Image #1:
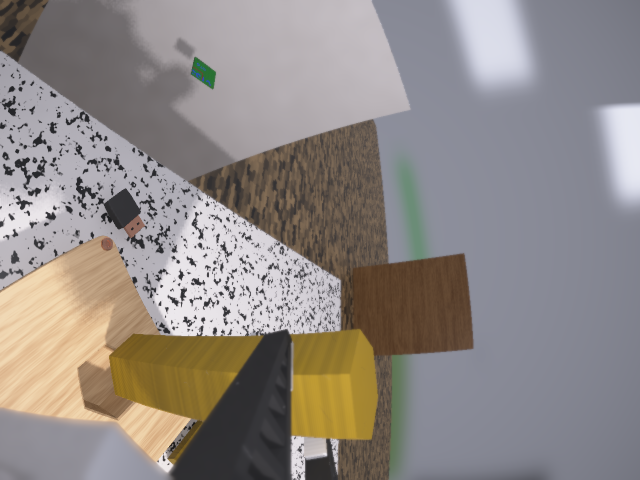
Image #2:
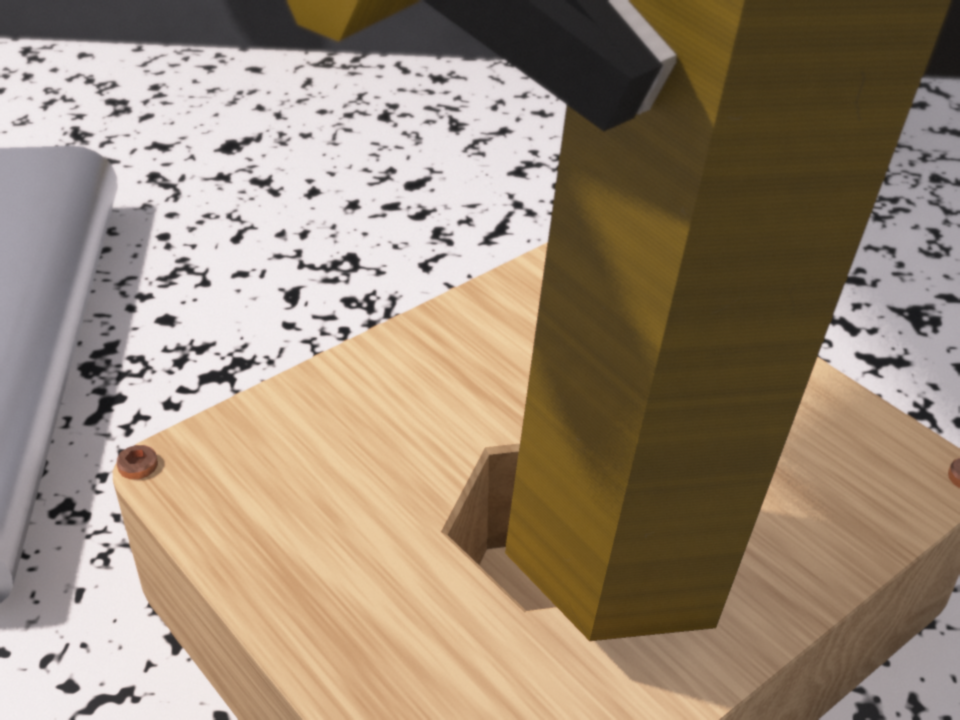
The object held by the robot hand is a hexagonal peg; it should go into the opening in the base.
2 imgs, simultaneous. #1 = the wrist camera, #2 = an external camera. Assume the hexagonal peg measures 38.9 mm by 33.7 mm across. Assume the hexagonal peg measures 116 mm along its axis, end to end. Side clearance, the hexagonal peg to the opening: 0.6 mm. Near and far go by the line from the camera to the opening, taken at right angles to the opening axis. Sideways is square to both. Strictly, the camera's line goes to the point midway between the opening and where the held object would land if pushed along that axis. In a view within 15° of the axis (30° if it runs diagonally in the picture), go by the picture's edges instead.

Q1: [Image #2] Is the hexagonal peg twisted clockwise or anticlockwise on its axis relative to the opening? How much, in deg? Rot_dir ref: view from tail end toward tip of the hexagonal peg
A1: 0°
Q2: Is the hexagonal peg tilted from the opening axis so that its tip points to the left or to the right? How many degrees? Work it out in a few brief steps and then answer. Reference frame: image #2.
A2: Tip at x=626, y=542
50 mm back along its center line: x=685, y=310
If it were straight, that would be at x=660, y=290
The difference has a component of 25.9 px to the right
At about 7.82 px/mm, that's 25.9 / 7.82 = 3.3 mm
Its tail end leans asin(3.3 / 50) = 4° that way, so its tip points to the left
=> 4° left
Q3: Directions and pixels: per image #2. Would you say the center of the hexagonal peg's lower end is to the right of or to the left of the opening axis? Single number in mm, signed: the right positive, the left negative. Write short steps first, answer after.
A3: Tip at x=626, y=542, opening at x=565, y=517
Gap along the axis ≈ 8.1 mm
Pushed straight in, it lands at x=621, y=575
Its miss has a component of 62.3 px to the right
Scale that way ≈ 6.09 px/mm
Offset = 62.3 / 6.09 = 10.2 mm
=> 10.2
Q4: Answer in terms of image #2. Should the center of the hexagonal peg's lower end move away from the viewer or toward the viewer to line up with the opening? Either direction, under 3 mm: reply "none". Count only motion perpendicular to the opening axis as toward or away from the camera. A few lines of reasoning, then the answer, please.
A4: Image #2: tip at x=626, y=542, opening at x=565, y=517
Image #1: tip at x=138, y=370, opening at x=111, y=383
Let g be the gap along the axis, d the offset away from image #2's camera, and s the offset to the right in image #2
s ≈ 10.2 mm
In image #2 it looks -3.0 mm out along the axis: 0.67 g + 0.75 d - 0.03 s = -3.0
In image #1 it looks 10.6 mm out along the axis: 0.46 g - 0.86 d - 0.24 s = 10.6
Solving: g = 8.1 mm, d = -10.8 mm
=> Away
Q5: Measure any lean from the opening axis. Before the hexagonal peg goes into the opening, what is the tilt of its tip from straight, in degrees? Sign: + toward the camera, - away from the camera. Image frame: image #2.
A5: -4°
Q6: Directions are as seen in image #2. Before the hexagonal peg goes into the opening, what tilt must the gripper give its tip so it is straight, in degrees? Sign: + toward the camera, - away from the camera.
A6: +4°
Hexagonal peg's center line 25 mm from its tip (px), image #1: x=167, y=375
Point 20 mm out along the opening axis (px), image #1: x=128, y=391
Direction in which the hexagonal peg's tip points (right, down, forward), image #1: [-0.93, 0.17, 0.32]
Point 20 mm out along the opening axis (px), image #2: x=572, y=432
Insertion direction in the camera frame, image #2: [-0.01, 0.75, 0.66]
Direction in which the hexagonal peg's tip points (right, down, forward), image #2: [-0.07, 0.70, 0.71]
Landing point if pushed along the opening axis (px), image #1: x=130, y=367
